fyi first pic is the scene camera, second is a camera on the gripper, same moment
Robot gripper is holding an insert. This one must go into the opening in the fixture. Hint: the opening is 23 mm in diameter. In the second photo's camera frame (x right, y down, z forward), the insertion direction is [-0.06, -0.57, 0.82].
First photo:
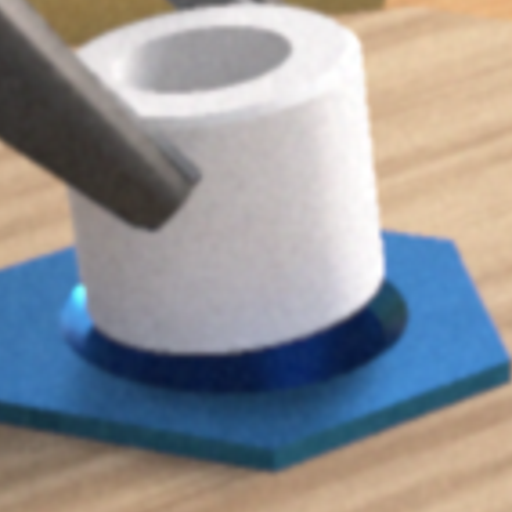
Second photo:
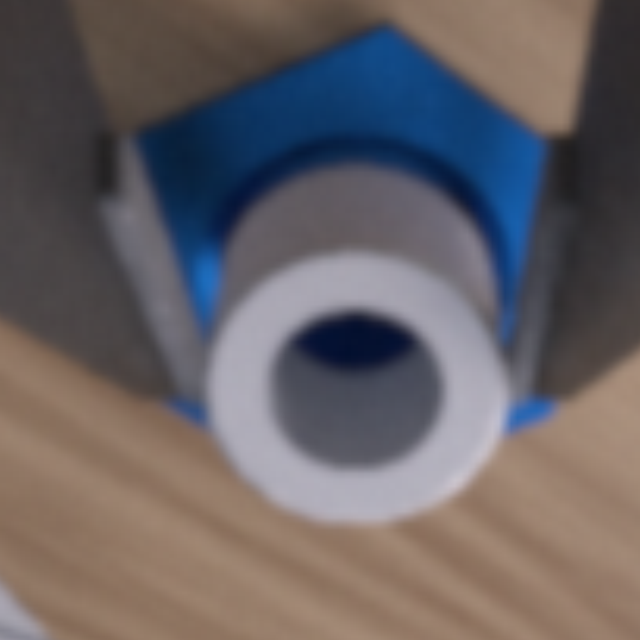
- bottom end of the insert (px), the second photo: [356, 300]
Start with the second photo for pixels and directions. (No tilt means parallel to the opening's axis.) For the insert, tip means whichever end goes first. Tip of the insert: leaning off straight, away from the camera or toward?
Away
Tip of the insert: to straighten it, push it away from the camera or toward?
Toward
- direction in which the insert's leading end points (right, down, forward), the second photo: [-0.02, -0.50, 0.87]
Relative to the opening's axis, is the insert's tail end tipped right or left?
left
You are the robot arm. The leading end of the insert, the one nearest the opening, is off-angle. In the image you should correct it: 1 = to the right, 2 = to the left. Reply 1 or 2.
2
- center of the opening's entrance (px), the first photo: [233, 315]
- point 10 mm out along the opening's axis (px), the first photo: [230, 193]
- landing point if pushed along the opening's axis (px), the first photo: [233, 315]
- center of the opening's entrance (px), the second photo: [355, 285]
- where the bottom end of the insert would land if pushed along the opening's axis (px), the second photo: [354, 285]
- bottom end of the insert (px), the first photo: [232, 283]
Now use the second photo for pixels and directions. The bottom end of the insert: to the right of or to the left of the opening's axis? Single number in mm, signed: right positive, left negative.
0
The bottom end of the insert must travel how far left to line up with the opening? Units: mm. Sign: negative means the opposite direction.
0
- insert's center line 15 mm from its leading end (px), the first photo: [208, 98]
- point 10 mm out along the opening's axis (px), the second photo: [360, 342]
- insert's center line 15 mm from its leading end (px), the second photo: [355, 374]
